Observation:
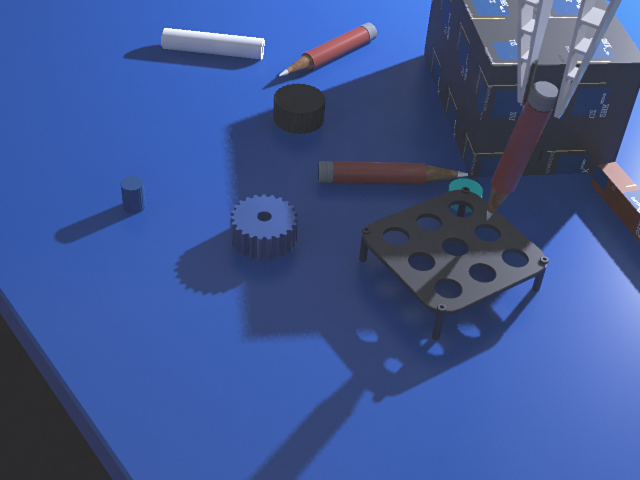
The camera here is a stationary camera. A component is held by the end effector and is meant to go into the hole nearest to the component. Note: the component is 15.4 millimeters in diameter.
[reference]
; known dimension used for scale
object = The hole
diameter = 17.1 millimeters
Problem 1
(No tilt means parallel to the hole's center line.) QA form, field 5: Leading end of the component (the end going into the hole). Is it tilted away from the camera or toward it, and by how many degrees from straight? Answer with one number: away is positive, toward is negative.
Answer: 3.0°
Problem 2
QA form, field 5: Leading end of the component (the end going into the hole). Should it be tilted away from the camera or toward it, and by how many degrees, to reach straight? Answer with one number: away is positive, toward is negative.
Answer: -3.0°
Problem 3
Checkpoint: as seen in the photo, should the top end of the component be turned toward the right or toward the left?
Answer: left
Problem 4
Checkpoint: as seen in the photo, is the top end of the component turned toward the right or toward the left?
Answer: right
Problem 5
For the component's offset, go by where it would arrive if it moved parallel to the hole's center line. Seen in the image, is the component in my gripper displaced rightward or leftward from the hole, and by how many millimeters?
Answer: Leftward, 2.2 mm
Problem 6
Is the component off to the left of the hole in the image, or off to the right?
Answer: It's off to the left.
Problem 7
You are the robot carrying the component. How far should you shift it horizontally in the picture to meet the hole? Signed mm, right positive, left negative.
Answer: +2.2 mm
